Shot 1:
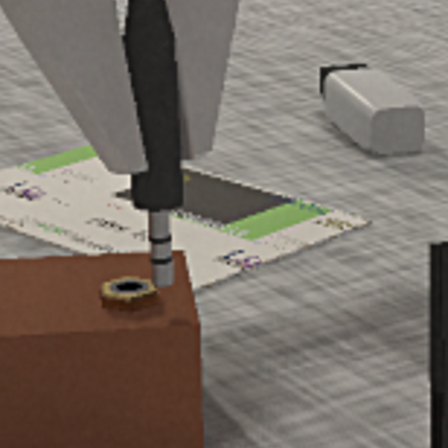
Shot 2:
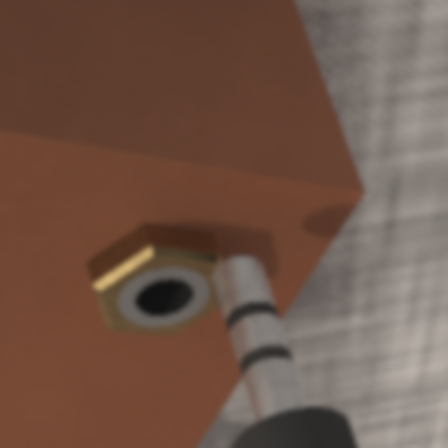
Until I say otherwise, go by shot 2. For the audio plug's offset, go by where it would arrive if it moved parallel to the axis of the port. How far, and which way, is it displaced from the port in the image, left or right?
5 mm right
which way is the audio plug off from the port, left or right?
right
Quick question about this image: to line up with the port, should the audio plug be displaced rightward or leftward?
It should be displaced leftward.
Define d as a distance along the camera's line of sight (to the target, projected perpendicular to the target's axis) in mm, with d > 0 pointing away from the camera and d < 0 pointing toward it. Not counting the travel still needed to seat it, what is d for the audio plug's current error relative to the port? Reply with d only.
-3
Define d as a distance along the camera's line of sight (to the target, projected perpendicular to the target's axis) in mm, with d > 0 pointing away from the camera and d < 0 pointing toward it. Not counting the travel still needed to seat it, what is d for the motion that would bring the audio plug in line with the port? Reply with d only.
3
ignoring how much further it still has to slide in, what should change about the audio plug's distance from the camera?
make it farther
